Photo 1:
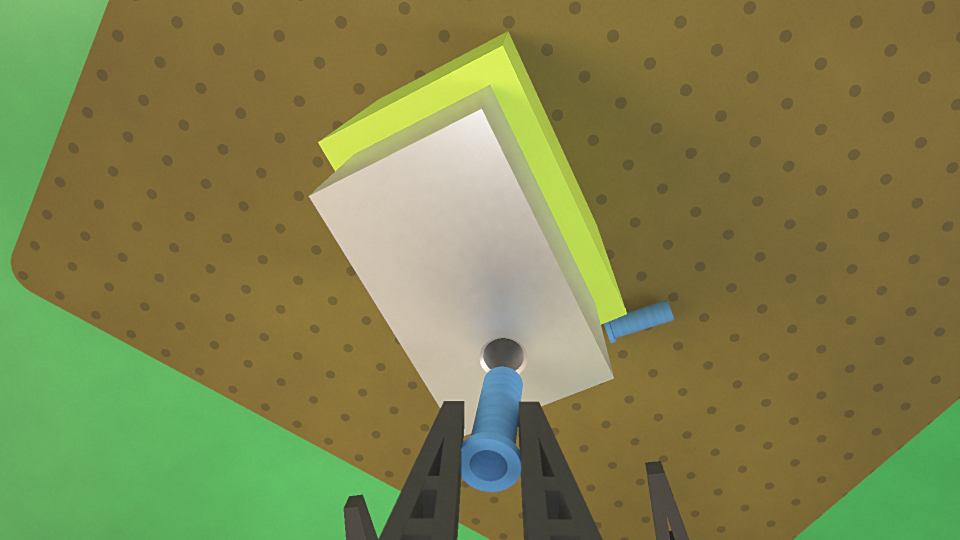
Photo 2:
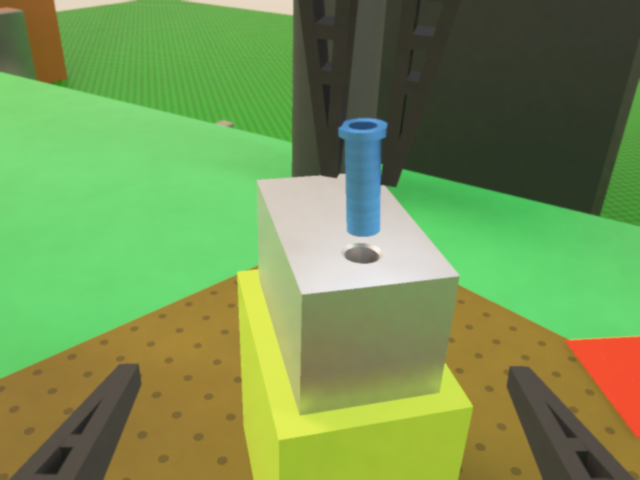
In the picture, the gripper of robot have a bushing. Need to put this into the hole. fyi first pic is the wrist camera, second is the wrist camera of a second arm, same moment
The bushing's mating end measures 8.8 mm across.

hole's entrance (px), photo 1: (503, 358)
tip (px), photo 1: (503, 383)
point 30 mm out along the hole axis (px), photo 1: (499, 440)
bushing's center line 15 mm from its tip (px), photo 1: (495, 424)
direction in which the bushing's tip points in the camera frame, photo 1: [0.12, -0.37, 0.92]
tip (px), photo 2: (363, 229)
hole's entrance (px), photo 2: (361, 253)
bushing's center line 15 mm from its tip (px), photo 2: (363, 175)
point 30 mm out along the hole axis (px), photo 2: (369, 146)
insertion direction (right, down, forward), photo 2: [-0.03, 0.87, 0.49]
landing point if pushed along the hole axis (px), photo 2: (361, 256)
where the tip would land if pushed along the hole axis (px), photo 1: (503, 364)
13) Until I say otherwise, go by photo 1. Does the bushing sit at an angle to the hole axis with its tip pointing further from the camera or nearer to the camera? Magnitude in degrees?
1° further
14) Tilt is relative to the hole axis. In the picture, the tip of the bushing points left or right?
right
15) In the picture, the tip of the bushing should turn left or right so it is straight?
left
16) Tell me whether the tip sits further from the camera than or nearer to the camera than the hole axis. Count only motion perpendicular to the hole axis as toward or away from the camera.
further
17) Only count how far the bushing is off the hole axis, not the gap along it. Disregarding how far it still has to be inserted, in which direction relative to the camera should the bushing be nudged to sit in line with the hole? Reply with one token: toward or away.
toward
